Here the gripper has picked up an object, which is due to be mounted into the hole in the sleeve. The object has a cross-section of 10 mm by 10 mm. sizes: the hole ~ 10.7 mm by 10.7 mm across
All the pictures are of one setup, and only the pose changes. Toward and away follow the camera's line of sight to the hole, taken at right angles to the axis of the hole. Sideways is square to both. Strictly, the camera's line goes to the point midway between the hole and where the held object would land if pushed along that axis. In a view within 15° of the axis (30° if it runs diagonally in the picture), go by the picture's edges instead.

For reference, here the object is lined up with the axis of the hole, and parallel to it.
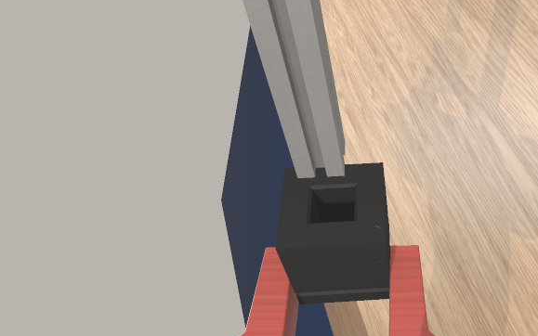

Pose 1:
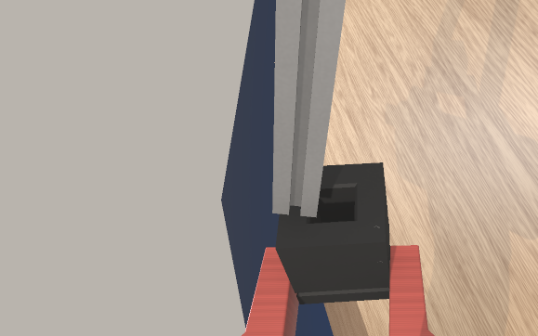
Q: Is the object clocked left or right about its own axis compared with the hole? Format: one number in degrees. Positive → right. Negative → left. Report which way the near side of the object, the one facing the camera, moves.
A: 0
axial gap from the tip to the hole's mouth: 0.3 cm

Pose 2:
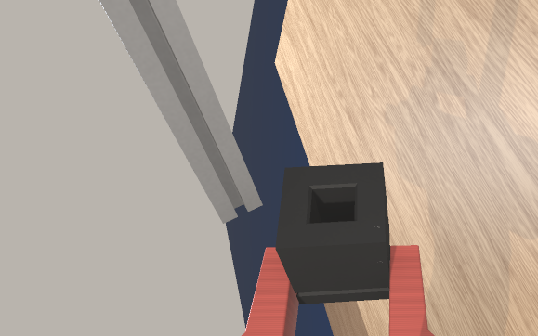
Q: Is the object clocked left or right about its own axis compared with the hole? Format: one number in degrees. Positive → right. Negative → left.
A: +30
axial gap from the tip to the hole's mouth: 0.2 cm

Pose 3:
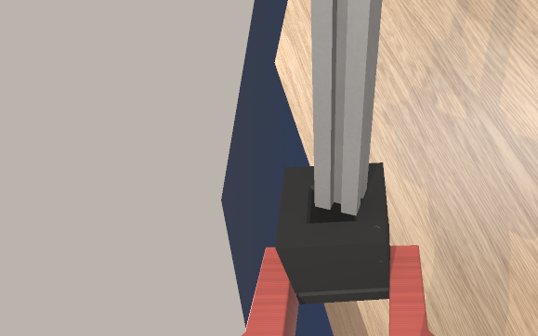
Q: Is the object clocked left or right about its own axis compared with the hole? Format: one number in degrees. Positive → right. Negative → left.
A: -14
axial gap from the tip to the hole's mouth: 0.2 cm

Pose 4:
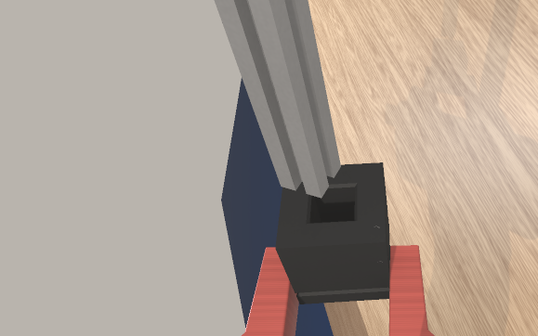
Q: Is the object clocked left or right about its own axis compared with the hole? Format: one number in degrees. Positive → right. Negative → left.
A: -24
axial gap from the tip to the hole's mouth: 1.1 cm

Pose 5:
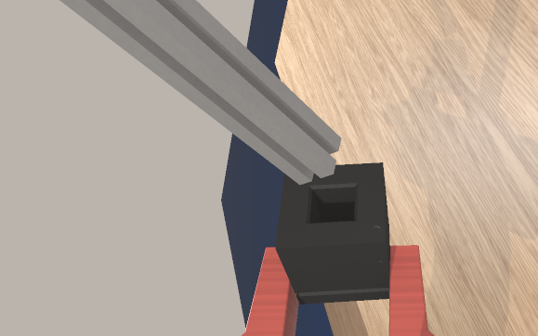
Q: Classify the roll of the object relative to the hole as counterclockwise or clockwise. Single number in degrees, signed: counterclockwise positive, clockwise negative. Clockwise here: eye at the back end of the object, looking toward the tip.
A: -11
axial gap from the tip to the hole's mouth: 1.3 cm

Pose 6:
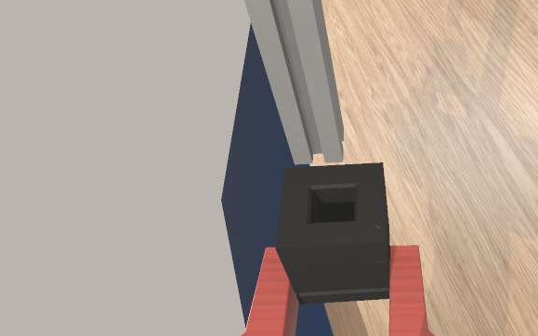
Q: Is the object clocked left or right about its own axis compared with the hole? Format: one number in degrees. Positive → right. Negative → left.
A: 0
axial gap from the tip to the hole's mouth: 1.9 cm

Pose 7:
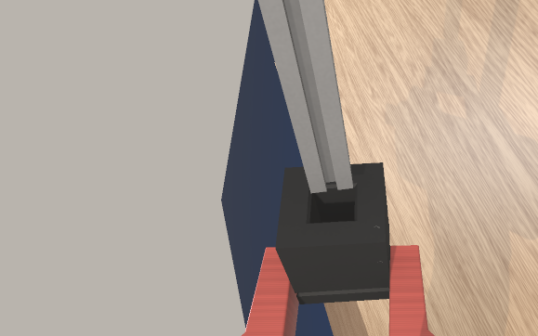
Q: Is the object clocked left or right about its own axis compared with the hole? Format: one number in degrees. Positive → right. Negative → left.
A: +6
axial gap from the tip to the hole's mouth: 0.5 cm
